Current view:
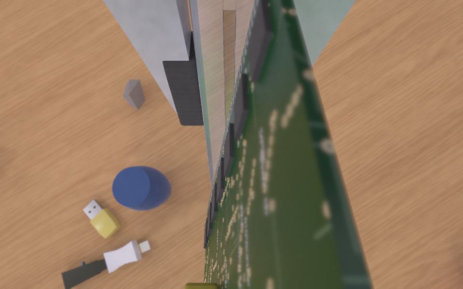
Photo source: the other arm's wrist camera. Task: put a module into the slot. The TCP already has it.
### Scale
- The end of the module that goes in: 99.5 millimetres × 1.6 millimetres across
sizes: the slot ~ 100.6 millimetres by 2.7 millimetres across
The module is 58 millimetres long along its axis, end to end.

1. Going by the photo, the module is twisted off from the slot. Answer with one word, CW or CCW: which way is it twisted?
CW

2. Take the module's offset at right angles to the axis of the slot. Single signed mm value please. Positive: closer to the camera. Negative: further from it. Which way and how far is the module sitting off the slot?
13.8

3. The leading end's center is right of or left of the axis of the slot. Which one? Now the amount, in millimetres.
1.2 mm left

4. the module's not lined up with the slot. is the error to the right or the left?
to the left

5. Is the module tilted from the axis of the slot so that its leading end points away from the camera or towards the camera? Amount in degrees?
1° away

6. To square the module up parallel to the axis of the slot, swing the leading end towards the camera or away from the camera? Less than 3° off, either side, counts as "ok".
ok
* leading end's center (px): [225, 137]
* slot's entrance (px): [229, 150]
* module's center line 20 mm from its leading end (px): [225, 200]
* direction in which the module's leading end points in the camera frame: [0.00, -0.80, 0.60]
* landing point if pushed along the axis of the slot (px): [225, 125]
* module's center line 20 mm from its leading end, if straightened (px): [225, 201]
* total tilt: 1°
